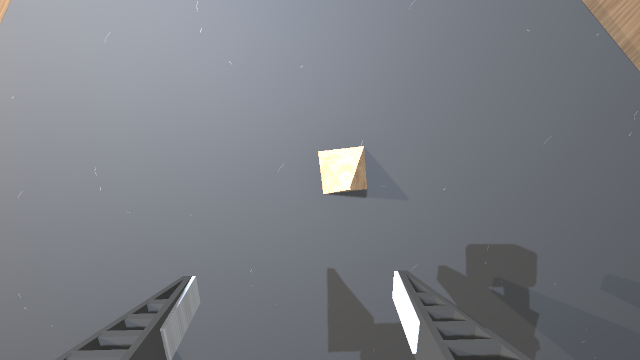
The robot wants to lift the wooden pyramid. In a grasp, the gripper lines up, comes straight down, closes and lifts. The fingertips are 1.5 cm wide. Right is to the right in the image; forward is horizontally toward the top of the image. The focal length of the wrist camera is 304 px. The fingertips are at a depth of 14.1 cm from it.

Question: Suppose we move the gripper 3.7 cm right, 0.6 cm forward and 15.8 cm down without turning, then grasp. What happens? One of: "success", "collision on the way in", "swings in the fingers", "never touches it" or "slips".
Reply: success

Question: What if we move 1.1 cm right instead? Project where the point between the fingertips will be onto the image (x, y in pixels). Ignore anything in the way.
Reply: (319, 286)

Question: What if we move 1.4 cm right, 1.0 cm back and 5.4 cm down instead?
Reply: (322, 244)
